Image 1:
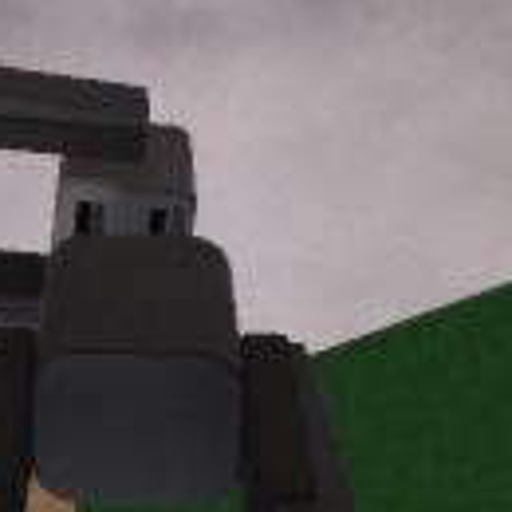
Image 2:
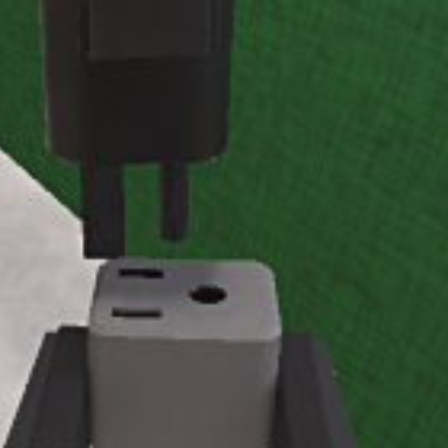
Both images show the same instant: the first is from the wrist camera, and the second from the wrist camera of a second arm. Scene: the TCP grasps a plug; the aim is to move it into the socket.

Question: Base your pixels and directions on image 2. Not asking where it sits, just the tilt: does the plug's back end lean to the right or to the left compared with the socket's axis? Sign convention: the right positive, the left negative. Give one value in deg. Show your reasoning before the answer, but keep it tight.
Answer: Tip at (135, 238)
20 mm back along its center line: (135, 118)
If it were straight, that would be at (135, 118)
The difference has a component of 0.0 px to the left
At about 6.71 px/mm, that's 0.0 / 6.71 = 0.0 mm
Its back end leans asin(0.0 / 20) = 0° that way
Final answer: 0
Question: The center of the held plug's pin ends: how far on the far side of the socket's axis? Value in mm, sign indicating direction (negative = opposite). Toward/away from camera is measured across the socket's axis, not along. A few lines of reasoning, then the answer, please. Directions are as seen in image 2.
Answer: Image 2: tip at (135, 238), socket at (170, 293)
Image 1: tip at (137, 246), socket at (116, 249)
Let g be the gap along the axis, d the offset away from image 2's camera, and s the offset to the right in image 2
s ≈ -5.7 mm
In image 2 it looks 8.7 mm out along the axis: 0.86 g + 0.5 d + 0.01 s = 8.7
In image 1 it looks 3.4 mm across the axis (right is positive): 1.0 d - 0.04 s = 3.4
Solving: g = 8.3 mm, d = 3.2 mm
Final answer: 3.2
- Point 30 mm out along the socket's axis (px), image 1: (112, 349)
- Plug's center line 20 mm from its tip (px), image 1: (136, 313)
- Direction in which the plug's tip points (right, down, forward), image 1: [0.09, -0.50, 0.86]
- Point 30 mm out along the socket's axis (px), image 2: (174, 114)
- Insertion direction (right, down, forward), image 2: [0.01, 0.88, 0.48]
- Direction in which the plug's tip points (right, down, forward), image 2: [0.01, 0.88, 0.48]
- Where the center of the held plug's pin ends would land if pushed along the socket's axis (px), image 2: (135, 283)
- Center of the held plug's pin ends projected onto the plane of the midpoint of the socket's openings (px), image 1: (137, 222)
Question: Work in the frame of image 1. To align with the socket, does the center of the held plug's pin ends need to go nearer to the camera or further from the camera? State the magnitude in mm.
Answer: 5.5 mm further
